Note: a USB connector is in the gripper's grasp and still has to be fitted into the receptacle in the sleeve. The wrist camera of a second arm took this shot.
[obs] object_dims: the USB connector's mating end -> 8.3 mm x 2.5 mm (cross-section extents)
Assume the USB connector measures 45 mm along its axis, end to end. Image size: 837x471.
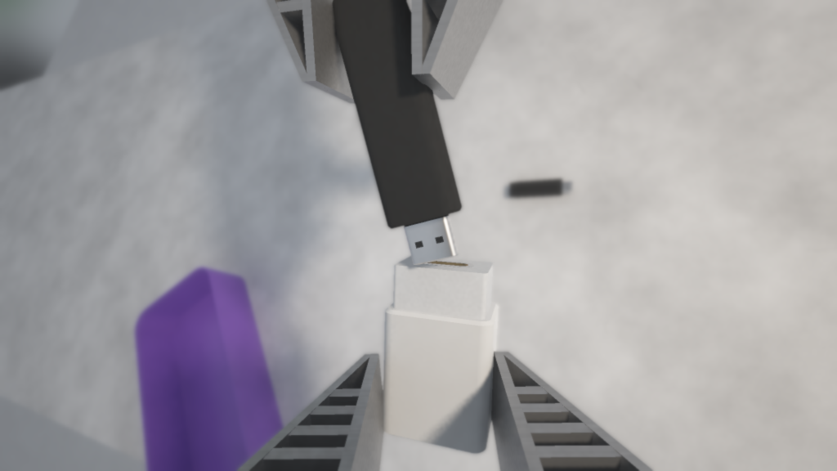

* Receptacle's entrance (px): [445, 263]
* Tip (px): [436, 260]
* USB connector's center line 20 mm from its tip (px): [406, 144]
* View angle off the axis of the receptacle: 78.8 degrees
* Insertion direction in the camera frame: [-0.03, 0.99, 0.12]
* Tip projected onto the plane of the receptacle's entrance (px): [435, 270]
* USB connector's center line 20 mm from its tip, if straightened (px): [440, 139]
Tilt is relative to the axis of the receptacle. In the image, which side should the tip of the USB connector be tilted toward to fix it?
Left
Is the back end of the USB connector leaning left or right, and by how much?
Left, 16.8°
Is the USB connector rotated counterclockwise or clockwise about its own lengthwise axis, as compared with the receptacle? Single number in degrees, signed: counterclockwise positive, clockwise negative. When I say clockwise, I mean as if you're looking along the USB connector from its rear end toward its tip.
-1.6
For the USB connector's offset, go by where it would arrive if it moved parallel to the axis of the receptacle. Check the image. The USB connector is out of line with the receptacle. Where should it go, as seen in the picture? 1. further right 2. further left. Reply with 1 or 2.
1
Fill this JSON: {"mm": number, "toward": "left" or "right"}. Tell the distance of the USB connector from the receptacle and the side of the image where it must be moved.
{"mm": 1.6, "toward": "right"}
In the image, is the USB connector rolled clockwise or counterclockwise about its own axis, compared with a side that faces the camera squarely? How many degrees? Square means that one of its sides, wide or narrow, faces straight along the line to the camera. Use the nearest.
17.8 degrees clockwise
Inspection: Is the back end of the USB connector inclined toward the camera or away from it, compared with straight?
The back end is inclined 3.0° away from the camera.
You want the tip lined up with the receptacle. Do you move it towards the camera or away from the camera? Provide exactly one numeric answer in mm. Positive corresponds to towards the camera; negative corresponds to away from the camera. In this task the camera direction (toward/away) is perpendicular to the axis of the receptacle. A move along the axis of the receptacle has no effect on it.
-6.6
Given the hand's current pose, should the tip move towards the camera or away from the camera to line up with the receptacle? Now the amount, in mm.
6.6 mm away
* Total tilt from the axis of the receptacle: 17.1 degrees
